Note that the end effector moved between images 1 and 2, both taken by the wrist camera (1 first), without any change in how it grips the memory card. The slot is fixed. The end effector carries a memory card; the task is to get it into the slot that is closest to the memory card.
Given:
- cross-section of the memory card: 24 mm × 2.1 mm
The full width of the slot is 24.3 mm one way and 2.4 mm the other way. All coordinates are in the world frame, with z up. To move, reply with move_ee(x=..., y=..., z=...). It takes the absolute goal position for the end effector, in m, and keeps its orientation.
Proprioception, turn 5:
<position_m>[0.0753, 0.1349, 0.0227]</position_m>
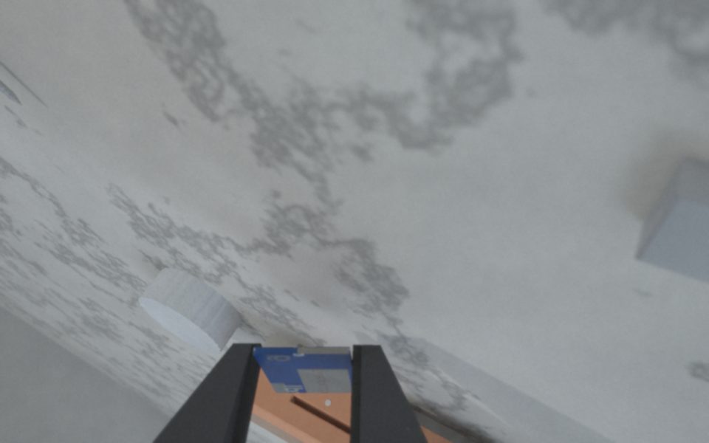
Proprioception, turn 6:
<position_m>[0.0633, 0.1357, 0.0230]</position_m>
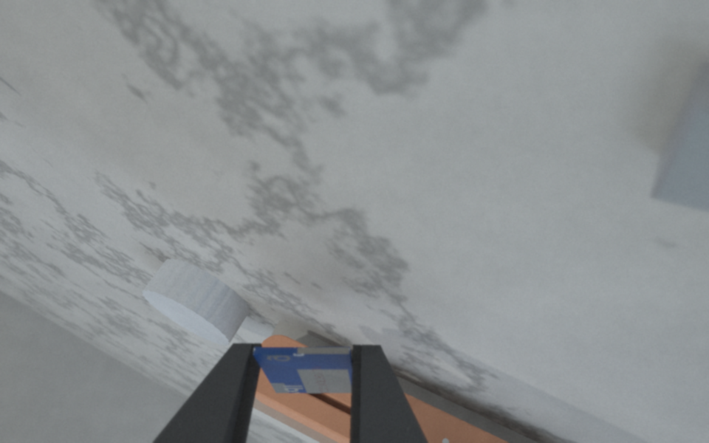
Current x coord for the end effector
0.0633 m

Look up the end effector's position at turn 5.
[0.0753, 0.1349, 0.0227]
